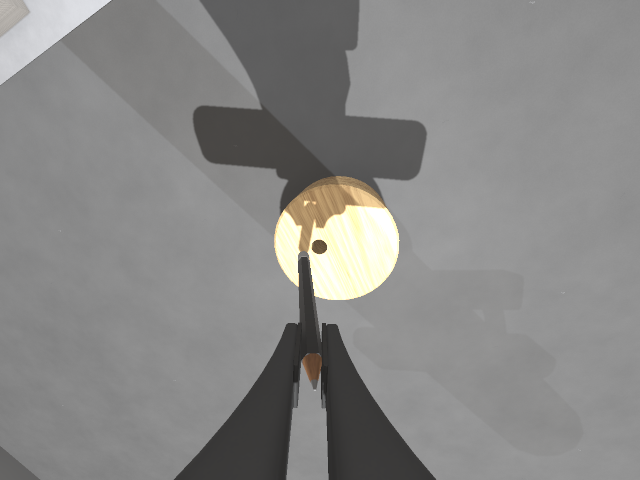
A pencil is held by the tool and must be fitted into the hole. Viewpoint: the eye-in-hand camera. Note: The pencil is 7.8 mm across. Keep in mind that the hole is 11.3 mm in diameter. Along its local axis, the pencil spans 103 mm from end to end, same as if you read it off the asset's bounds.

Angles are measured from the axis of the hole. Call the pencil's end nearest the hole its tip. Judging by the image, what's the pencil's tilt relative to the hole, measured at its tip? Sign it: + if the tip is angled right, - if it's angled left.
-11°
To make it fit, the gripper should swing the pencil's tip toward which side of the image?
Right
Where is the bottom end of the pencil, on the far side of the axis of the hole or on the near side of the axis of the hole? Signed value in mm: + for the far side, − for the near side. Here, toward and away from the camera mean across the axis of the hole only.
7
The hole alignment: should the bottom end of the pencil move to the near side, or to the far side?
near side
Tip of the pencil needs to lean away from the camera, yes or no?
No
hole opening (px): (319, 246)
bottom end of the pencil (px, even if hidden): (303, 255)
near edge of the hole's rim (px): (321, 240)
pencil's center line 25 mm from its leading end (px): (304, 271)
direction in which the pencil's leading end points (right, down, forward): [-0.10, -0.32, 0.94]
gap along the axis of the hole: 7 mm
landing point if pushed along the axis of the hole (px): (305, 251)
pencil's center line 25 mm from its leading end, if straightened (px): (295, 273)
